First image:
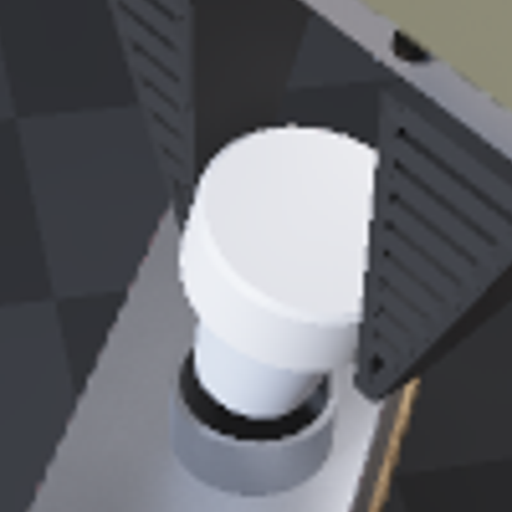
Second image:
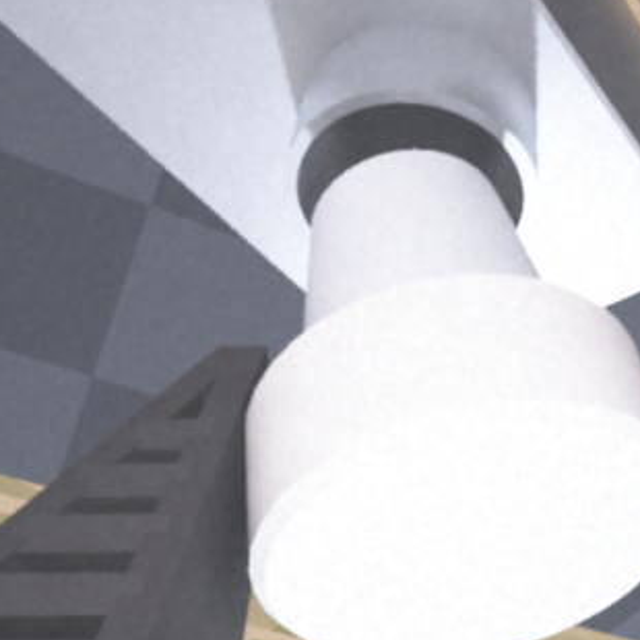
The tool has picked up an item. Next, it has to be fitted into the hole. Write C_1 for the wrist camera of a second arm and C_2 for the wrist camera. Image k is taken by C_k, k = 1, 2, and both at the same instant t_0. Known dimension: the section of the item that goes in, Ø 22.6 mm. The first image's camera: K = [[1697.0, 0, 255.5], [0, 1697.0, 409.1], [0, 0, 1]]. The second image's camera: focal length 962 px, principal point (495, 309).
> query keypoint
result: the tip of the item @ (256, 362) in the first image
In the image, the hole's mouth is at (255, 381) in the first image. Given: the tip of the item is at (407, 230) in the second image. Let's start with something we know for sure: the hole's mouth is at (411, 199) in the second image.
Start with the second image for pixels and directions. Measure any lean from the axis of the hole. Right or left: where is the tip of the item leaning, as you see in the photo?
left

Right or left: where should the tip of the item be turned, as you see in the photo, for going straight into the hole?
right

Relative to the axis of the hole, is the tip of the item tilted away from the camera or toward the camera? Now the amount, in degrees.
Away, 2.9°
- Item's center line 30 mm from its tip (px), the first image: (304, 246)
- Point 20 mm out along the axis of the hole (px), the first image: (263, 290)
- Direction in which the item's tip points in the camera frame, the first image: [-0.21, 0.49, 0.84]
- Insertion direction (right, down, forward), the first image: [-0.06, 0.63, 0.77]
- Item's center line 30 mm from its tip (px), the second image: (463, 482)
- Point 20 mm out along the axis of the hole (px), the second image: (393, 348)
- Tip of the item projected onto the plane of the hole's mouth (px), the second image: (411, 200)
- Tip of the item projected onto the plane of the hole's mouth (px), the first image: (254, 382)
